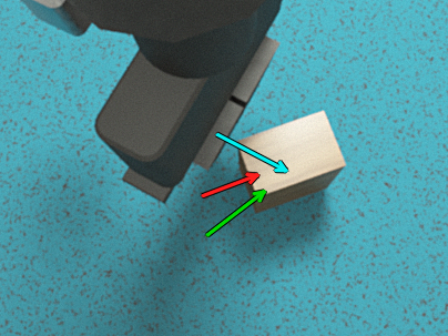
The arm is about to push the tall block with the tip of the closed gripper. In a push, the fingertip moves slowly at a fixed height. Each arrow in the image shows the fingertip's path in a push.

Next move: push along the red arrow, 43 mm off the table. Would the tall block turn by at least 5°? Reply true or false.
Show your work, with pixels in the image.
The push goes from (202, 195) to (257, 175).
In the image, it goes mostly right.
The center of mass is at (286, 167). Projected to the push's height, it's at (287, 163).
The push's line passes through the center of mass.
Pushing right, through the center of mass, slides it with almost no turn.
Answer: false
